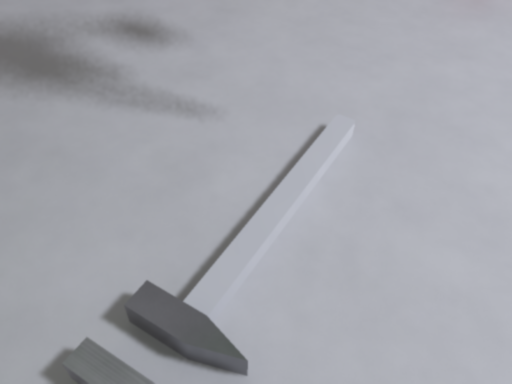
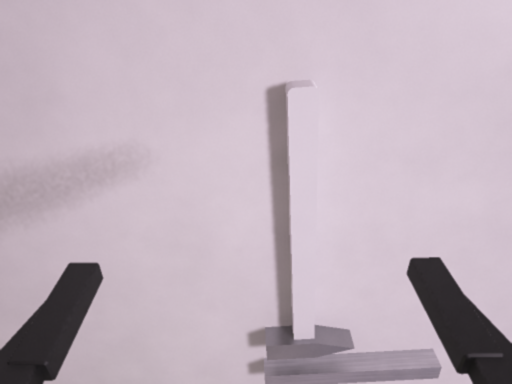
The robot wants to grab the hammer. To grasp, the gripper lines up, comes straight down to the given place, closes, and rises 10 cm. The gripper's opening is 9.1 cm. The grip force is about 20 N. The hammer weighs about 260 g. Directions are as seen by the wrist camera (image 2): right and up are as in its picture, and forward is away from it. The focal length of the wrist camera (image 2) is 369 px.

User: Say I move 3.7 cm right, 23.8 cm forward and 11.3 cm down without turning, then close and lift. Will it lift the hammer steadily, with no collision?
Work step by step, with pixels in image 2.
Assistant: Open fingertips: (246, 337) and (343, 335)
Their height above the table: 0.9 cm
Way in: a finger hits the hammer at (346, 349).
Answer: No
